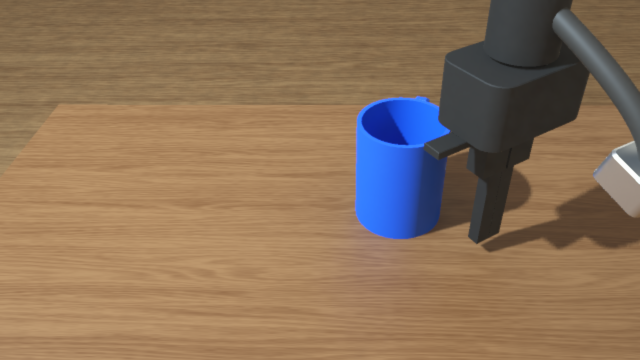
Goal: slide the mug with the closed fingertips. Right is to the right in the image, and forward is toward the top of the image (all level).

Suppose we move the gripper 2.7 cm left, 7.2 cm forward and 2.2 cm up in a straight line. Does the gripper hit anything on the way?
Yes
